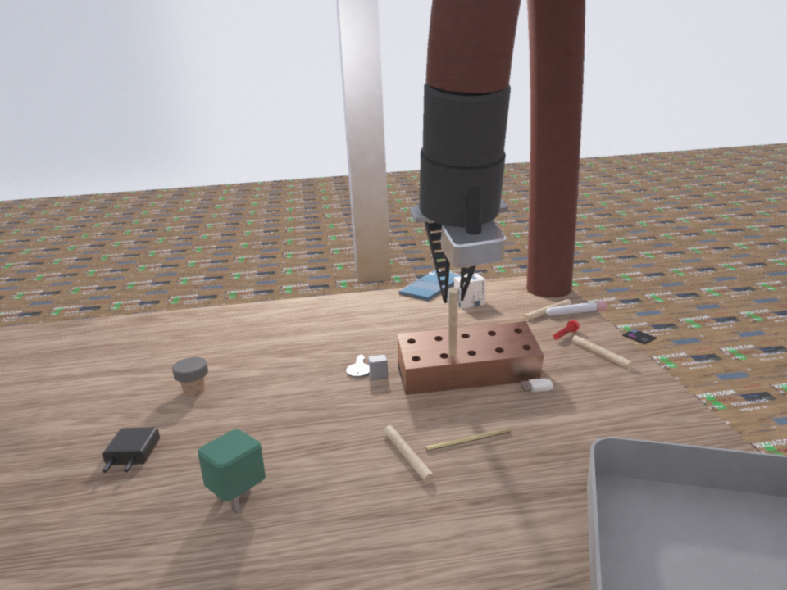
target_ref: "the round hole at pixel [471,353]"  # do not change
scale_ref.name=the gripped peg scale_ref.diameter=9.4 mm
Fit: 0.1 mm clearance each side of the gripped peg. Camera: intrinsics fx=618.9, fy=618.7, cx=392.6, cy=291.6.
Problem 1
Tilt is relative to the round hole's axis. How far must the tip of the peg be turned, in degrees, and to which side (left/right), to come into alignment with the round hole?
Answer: 2 degrees, left
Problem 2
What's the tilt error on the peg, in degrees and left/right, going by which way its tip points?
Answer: 2° right
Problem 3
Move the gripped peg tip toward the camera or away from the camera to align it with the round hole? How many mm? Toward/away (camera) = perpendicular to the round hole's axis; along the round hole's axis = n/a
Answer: away, 7.1 mm
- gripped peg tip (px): (452, 352)
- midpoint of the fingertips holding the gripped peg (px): (453, 300)
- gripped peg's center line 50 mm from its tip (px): (453, 315)
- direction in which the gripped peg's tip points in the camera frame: [0.05, 0.82, 0.57]
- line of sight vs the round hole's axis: 51°
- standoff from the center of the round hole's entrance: 4.2 mm
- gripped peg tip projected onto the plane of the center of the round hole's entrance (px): (452, 356)
